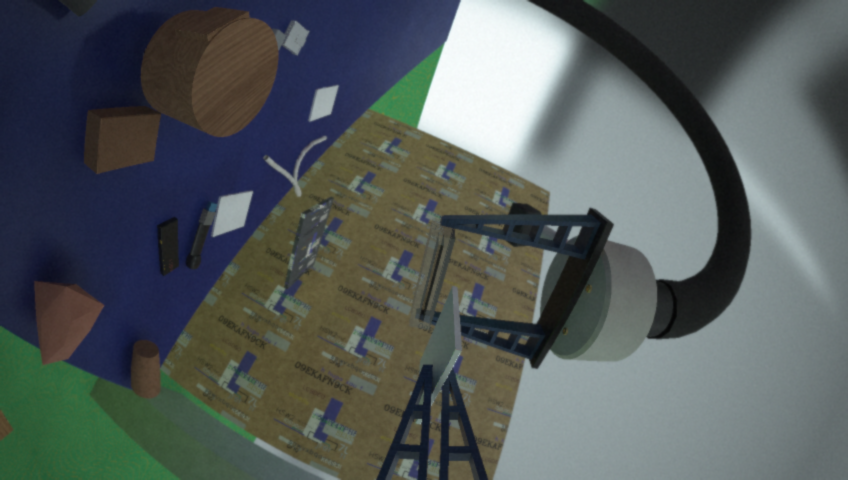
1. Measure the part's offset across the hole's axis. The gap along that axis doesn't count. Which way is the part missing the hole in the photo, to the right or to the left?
It's missing it to the right.
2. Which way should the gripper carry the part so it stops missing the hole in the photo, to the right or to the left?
It should carry it to the left.
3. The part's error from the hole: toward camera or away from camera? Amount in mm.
Away from camera, 6.1 mm.
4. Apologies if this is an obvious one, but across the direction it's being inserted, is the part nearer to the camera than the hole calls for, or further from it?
further
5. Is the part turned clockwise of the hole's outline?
Yes.
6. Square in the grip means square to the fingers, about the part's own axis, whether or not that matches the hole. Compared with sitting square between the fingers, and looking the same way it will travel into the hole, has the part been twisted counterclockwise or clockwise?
clockwise
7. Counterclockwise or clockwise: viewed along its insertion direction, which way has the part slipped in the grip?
It has slipped clockwise in the grip.
